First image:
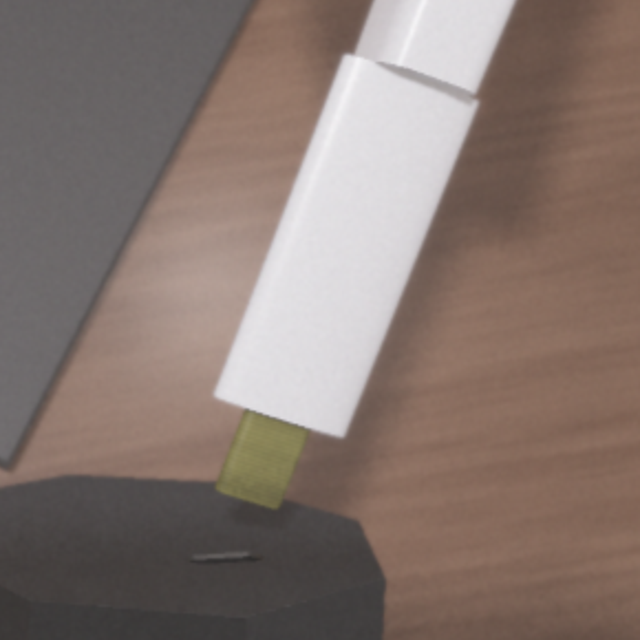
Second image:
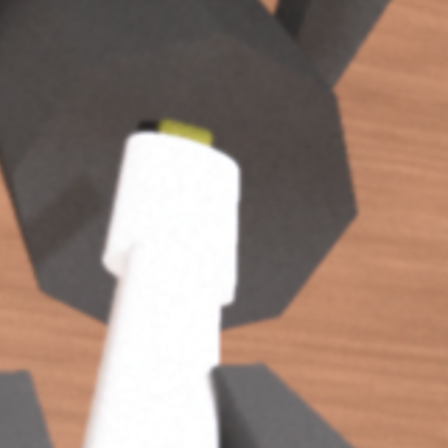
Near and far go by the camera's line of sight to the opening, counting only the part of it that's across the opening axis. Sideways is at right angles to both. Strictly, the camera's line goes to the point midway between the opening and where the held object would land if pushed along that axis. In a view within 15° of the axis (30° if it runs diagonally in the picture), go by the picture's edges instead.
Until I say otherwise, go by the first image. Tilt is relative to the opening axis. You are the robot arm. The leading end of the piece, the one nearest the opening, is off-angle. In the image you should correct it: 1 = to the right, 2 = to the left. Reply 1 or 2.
1

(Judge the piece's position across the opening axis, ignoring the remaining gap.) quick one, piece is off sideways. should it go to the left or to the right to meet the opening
to the left

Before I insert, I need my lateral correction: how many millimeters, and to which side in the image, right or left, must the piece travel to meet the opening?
1.2 mm, left

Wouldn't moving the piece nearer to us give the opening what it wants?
No

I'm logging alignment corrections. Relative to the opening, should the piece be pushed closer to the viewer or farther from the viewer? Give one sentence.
It should be pushed farther from the viewer.
